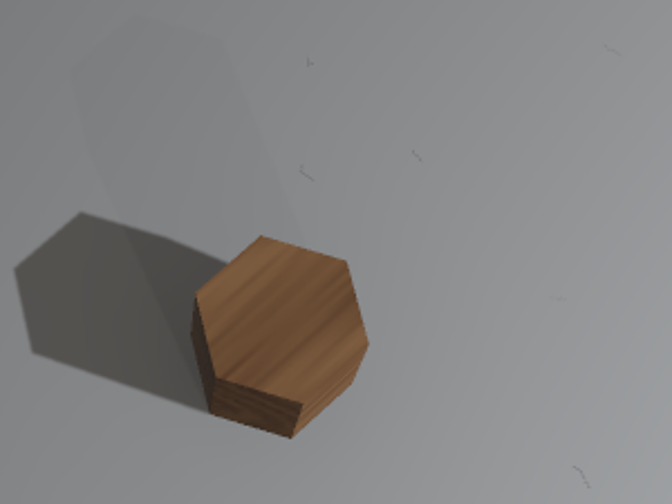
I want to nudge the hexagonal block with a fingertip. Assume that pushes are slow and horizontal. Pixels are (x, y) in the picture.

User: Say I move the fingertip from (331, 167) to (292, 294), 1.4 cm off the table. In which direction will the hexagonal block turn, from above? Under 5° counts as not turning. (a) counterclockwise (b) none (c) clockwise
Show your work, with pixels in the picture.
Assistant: In the picture, it goes mostly down.
The center of mass is at (276, 339).
The push's line passes through the center of mass.
Pushing down, through the center of mass, slides it with almost no turn.
Answer: b
